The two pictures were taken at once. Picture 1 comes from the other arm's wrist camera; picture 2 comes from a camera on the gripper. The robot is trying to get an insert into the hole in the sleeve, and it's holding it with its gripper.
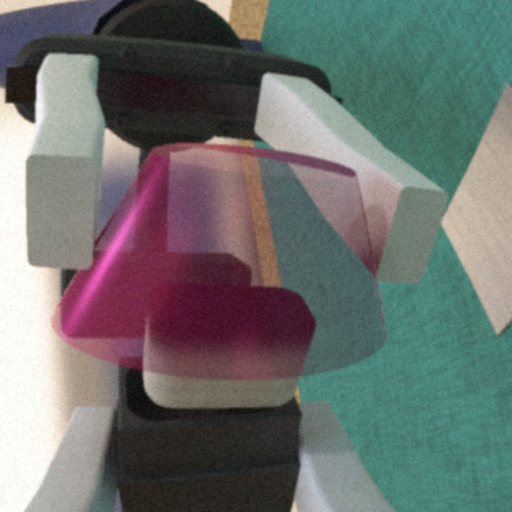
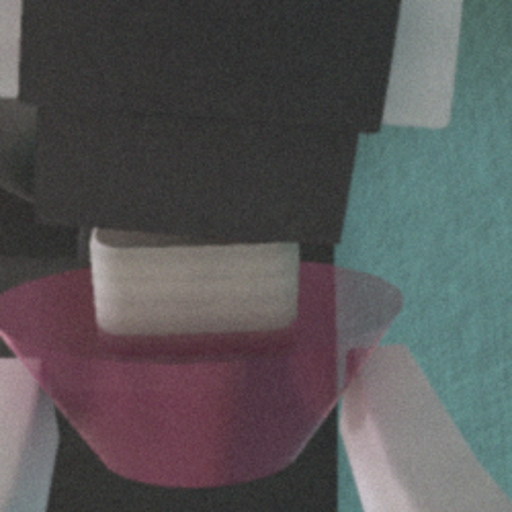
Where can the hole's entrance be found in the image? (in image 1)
(204, 384)
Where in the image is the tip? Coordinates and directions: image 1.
(218, 381)
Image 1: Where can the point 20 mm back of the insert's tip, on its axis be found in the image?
(239, 271)
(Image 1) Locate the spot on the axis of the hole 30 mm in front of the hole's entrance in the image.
(207, 223)
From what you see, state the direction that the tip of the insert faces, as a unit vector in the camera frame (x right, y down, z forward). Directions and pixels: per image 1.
[-0.12, 0.89, 0.45]
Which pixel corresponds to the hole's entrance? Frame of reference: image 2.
(186, 199)
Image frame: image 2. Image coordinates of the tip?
(194, 223)
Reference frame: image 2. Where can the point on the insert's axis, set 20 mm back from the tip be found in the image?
(197, 364)
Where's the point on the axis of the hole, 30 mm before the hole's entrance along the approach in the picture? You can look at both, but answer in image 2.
(165, 417)
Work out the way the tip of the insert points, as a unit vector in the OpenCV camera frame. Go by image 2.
[-0.02, -0.95, -0.30]
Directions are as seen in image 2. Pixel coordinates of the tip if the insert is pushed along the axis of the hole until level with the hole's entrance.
(198, 182)
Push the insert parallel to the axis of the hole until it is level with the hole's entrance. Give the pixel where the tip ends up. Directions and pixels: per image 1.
(217, 403)
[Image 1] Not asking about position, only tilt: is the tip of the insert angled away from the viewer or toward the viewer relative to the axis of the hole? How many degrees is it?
1° toward
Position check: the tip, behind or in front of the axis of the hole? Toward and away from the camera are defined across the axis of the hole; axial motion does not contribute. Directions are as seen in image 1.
in front
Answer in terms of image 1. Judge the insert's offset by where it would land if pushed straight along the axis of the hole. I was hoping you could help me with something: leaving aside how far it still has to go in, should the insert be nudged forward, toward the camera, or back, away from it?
back
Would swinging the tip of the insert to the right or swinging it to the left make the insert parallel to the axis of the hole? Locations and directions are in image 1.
right
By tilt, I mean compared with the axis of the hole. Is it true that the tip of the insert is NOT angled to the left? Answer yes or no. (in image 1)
no
